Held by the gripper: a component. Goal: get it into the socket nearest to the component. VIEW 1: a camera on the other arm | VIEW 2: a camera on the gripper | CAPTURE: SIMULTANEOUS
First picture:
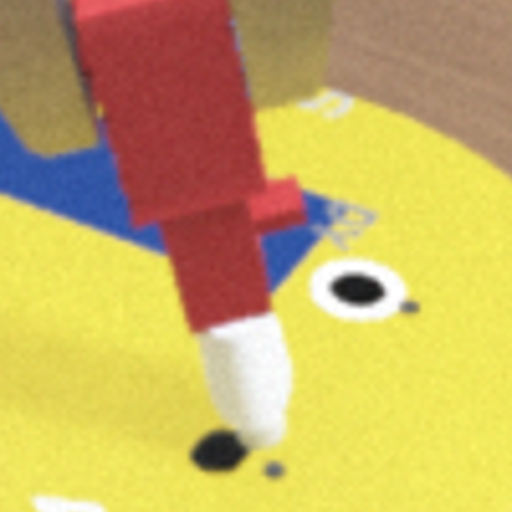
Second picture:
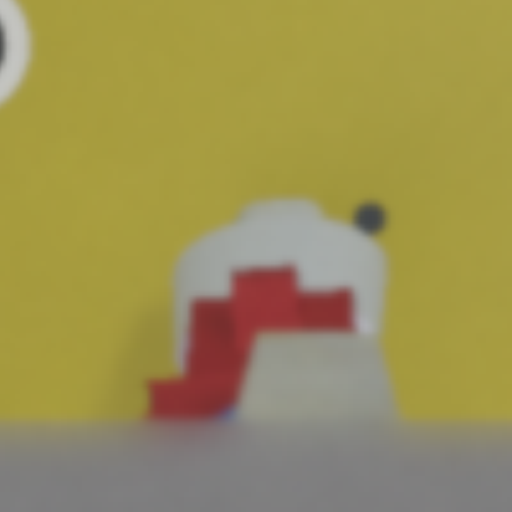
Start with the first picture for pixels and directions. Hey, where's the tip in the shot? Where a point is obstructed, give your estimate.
(260, 423)
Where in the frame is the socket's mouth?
(221, 451)
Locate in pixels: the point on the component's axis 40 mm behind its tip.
(175, 93)
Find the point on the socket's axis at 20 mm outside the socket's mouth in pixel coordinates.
(246, 255)
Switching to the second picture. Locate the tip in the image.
(281, 231)
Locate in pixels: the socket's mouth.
(325, 290)
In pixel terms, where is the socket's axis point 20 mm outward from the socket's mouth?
(242, 320)
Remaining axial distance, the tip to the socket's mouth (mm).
1 mm
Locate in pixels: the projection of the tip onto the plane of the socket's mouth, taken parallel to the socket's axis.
(285, 230)
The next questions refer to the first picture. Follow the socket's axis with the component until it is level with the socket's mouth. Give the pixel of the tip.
(259, 432)
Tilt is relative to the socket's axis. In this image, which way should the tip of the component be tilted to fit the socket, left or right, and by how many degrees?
Left, 14 degrees
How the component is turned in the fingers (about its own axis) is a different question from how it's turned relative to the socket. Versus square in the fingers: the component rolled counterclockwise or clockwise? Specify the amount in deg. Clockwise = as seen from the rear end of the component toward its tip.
counterclockwise, 4°
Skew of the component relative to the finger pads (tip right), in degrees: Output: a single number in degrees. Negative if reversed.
0
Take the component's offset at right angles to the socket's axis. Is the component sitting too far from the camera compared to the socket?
Yes
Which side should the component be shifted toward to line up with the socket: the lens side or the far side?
the lens side
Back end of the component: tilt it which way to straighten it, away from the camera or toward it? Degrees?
Away from the camera, 16°
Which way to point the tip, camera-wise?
Toward the camera.
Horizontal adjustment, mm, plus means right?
-3 mm
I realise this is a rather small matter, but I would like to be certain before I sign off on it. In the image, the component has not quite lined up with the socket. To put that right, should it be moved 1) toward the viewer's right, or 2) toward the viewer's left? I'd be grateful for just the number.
2
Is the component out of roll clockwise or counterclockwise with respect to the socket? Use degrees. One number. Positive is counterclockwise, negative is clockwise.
+35
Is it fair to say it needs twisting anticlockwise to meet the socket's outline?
No
